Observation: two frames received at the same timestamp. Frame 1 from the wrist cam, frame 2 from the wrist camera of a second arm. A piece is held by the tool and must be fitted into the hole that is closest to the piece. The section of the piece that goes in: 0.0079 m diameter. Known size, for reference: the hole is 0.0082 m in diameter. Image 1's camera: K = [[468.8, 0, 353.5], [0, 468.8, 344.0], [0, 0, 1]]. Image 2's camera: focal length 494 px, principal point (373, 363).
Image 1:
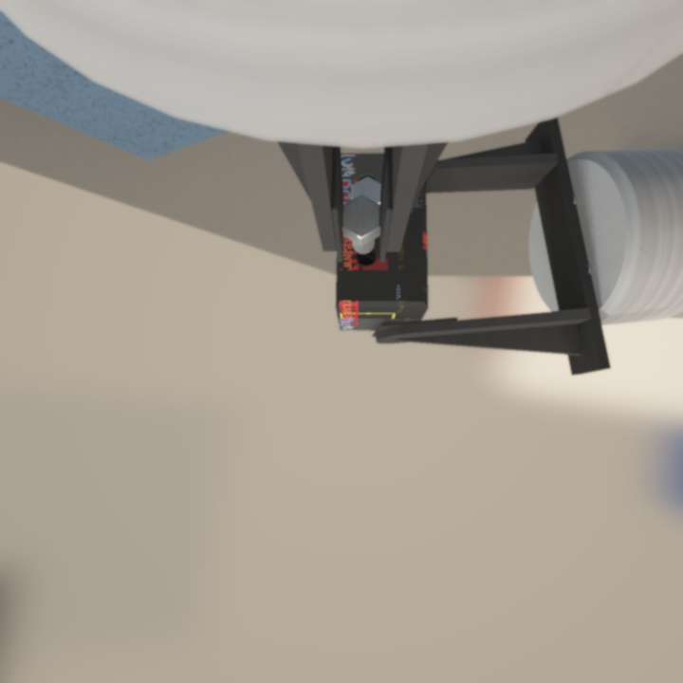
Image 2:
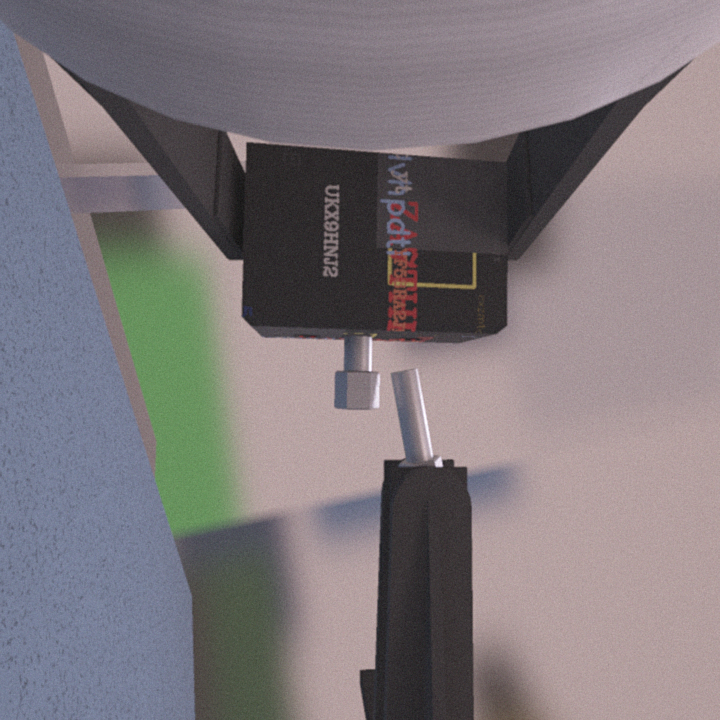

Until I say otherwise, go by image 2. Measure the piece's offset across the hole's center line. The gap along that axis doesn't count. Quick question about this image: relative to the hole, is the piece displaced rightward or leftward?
It's displaced leftward.

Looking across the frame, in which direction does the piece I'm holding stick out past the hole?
To the left.

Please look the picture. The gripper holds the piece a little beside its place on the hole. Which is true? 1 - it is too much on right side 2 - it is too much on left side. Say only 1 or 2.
2

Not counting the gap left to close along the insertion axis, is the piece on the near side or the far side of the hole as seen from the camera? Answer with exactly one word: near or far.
far

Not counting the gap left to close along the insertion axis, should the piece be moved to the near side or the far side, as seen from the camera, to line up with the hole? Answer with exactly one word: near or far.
near

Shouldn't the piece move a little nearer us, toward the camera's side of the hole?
Yes

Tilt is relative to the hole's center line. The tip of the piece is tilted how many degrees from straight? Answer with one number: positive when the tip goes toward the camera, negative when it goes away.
+3°

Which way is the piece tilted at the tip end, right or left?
Left

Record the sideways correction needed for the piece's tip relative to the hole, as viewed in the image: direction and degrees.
Right, 11°

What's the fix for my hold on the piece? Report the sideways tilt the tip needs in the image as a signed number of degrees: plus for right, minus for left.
11°
